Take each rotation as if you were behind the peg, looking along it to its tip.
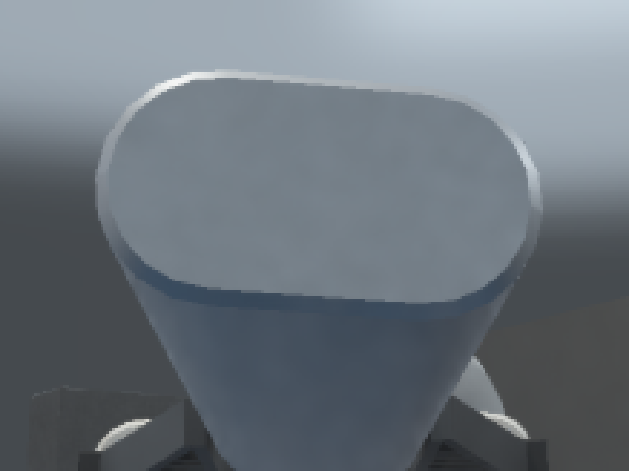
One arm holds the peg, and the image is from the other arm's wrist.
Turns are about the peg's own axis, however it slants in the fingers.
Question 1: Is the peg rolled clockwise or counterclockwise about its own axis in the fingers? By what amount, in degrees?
5° counterclockwise

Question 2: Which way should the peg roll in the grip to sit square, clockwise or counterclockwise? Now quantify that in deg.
5° clockwise
